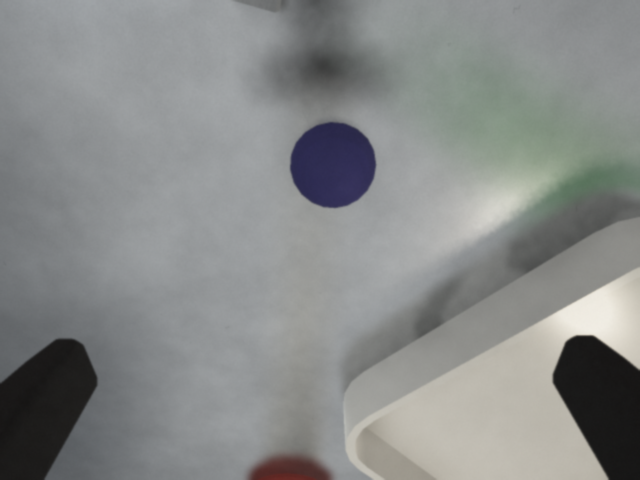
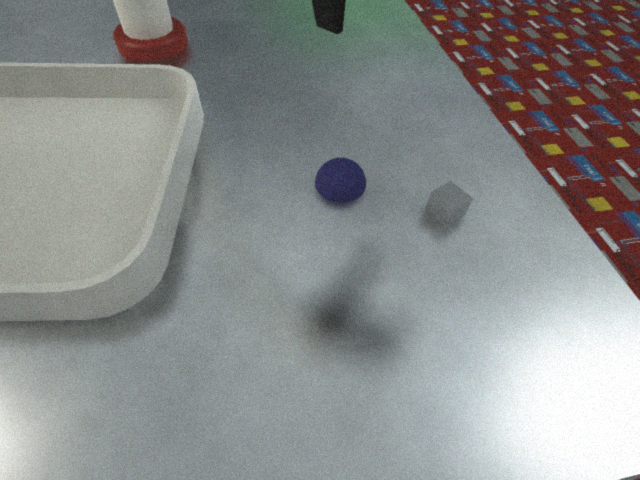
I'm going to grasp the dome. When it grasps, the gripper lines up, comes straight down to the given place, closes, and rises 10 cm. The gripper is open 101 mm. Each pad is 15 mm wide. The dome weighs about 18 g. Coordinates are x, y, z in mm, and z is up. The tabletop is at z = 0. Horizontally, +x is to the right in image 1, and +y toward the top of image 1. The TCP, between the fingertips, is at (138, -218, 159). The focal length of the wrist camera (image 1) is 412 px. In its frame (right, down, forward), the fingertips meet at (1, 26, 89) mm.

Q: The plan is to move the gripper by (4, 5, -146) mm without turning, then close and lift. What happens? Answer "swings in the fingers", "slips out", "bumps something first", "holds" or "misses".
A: slips out
